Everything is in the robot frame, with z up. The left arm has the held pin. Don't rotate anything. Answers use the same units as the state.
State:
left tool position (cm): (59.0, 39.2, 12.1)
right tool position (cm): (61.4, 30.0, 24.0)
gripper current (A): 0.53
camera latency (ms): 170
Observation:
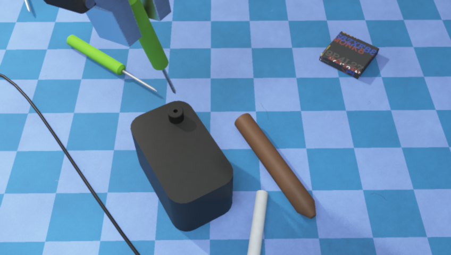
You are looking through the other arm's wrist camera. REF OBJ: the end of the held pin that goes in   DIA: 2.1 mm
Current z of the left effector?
12.1 cm
